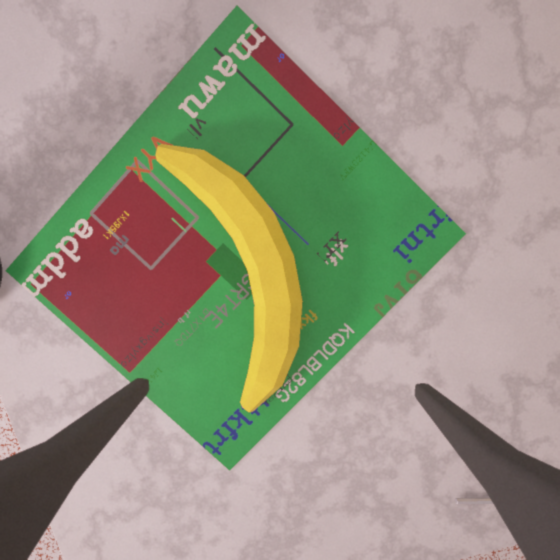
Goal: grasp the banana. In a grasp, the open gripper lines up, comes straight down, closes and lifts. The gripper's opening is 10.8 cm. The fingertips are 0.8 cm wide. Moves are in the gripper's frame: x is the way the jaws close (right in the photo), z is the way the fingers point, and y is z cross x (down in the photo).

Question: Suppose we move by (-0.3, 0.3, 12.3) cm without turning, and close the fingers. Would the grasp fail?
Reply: No

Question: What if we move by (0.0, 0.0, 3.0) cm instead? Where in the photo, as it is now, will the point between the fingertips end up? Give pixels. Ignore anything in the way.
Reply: (281, 364)

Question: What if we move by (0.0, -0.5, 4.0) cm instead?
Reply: (282, 348)

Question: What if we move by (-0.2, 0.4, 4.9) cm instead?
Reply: (277, 360)

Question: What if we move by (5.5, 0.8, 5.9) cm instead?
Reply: (379, 364)
